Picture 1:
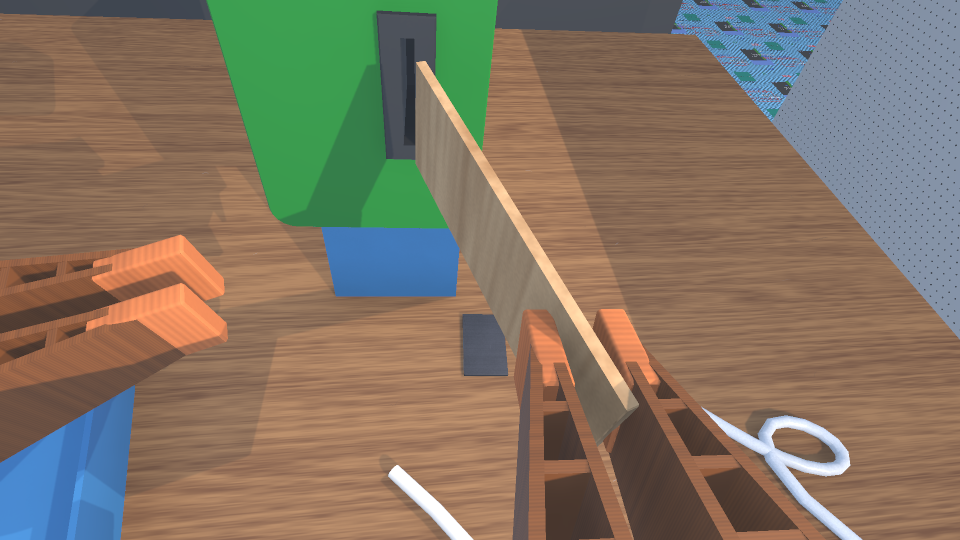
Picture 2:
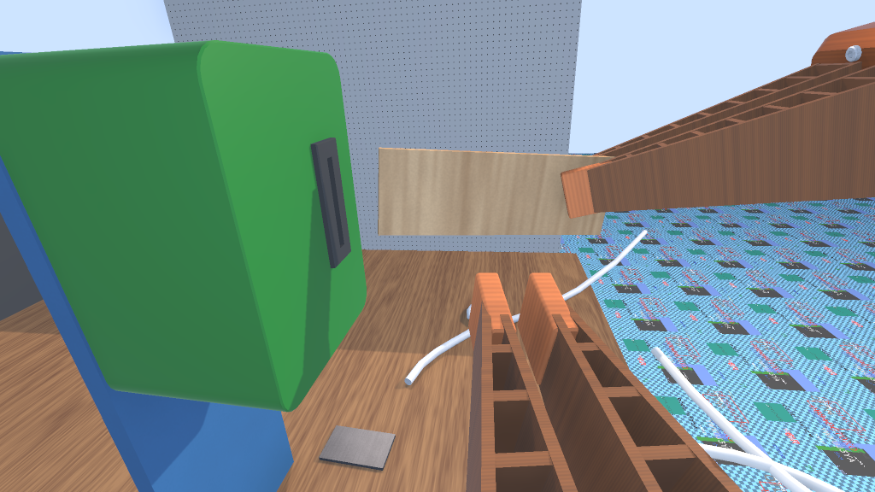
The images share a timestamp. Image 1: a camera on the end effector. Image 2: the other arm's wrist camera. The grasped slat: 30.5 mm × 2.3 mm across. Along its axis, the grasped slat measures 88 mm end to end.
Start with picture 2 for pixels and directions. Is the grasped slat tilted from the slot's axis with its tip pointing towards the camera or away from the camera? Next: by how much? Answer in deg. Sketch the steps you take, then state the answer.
If it were straight, the grasped slat would be seen about 71° from end-on
It's seen about 93° from end-on
Its back end leans 93 - 71 = 22° away from the camera, so its tip points towards the camera
Final answer: towards, 22 degrees
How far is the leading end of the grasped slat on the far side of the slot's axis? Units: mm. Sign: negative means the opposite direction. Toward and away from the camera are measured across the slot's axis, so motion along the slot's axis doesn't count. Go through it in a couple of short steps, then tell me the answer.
Picture 2: tip at (378, 193), slot at (336, 203)
Picture 1: tip at (419, 116), slot at (408, 96)
Let g be the gap along the axis, d the offset away from picture 2's camera, and s the offset downward in picture 2
s ≈ -3.9 mm
In picture 2 it looks 14.0 mm out along the axis: 0.91 g + 0.42 d + 0.01 s = 14.0
In picture 1 it looks 3.0 mm across the axis (right is positive): 0.98 d - 0.22 s = 3.0
Solving: g = 14.4 mm, d = 2.2 mm
Final answer: 2.2
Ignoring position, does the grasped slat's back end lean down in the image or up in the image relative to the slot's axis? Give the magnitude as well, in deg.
0 degrees
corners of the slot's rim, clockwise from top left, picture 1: (399, 38), (414, 38), (415, 145), (403, 145)
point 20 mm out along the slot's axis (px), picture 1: (406, 138)
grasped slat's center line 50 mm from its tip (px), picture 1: (504, 268)
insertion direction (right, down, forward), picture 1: [-0.06, -0.76, 0.65]
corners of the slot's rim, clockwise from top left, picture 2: (327, 158), (331, 156), (344, 244), (340, 248)
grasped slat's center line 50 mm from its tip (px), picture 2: (515, 195)
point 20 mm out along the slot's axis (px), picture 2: (391, 204)
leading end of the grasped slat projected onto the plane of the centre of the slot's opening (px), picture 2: (338, 192)
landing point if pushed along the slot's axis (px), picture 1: (420, 86)
